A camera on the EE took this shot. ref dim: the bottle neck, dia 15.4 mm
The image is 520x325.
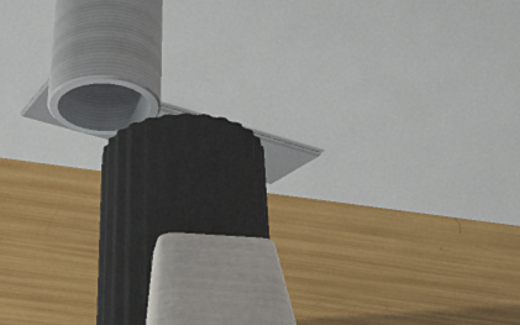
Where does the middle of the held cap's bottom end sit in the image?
(181, 156)
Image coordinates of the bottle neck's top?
(103, 108)
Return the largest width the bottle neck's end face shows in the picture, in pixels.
113 px
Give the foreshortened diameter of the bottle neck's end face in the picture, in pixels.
58 px
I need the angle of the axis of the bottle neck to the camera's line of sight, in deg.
59.4°
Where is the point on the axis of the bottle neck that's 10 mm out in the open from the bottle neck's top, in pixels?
(100, 174)
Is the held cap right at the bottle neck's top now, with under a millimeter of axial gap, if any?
No
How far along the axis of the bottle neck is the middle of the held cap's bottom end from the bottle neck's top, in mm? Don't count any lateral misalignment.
6.6 mm
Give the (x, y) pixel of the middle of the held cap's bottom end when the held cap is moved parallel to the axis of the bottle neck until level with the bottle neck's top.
(181, 113)
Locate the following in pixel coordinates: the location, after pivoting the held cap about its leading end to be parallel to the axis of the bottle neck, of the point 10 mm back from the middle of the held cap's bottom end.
(181, 226)
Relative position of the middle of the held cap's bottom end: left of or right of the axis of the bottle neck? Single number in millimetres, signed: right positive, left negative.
+10.5
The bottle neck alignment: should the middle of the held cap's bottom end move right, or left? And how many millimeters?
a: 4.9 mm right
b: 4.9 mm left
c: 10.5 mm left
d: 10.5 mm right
c
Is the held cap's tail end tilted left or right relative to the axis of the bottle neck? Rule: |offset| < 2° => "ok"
ok
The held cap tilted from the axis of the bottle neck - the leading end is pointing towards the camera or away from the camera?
Away
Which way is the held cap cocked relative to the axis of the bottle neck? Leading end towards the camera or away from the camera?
Away
